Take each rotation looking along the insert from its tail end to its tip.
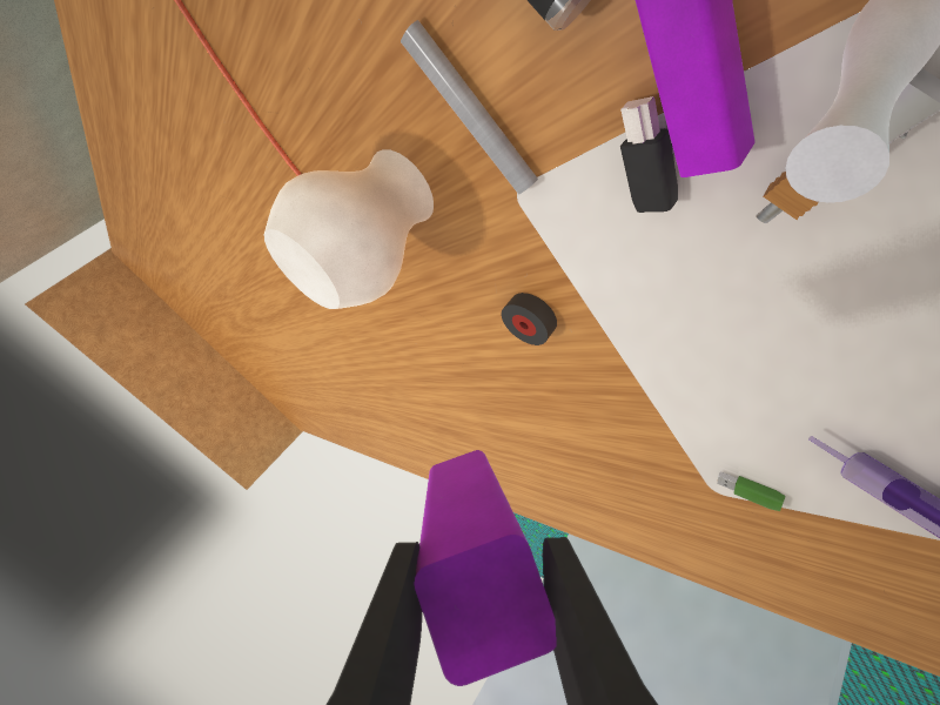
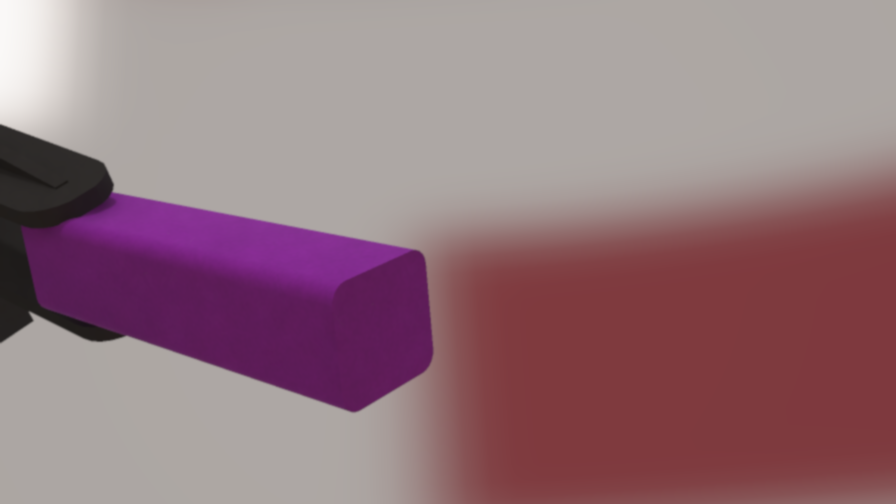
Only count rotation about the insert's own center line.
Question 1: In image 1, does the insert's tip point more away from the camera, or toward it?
Away
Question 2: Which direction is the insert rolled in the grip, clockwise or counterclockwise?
Counterclockwise
